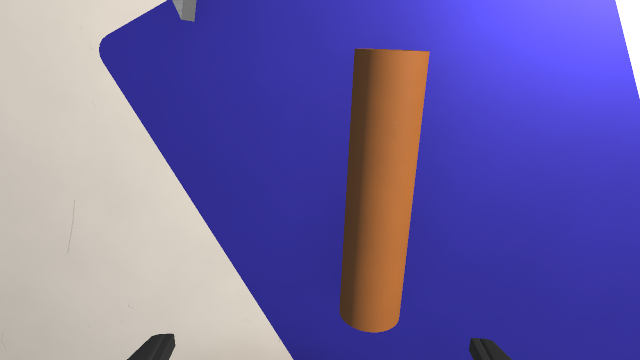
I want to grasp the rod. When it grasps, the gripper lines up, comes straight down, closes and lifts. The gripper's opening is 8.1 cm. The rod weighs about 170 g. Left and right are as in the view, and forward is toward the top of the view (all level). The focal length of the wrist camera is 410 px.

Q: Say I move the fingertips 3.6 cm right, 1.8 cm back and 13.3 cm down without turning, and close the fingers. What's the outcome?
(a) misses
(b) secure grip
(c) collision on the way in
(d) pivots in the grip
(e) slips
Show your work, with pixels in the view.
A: Open fingertips: [315, 210] and [451, 212]
Their height above the table: 1.9 cm
Way in: clear.
The fingers overlap it by 2.0 cm from their tips.
Width at the pads: 3.8 cm
Once gripped, the pads press on it head-on.
Weight: about 170 g
Center of mass: [379, 195], 1.1 cm horizontally from the middle of where it's gripped
The pads can hold that.
Answer: b

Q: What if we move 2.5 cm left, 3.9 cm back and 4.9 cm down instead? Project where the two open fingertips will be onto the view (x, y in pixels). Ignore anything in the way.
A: [166, 334] and [359, 336]

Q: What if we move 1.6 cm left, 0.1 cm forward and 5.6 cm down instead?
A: [181, 243] and [382, 245]

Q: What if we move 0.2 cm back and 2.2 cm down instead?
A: [198, 300] and [445, 303]

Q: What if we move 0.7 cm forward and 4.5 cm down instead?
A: [213, 240] and [430, 243]

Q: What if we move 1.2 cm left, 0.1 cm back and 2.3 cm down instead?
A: [163, 293] and [407, 296]

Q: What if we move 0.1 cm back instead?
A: [175, 342] and [468, 346]
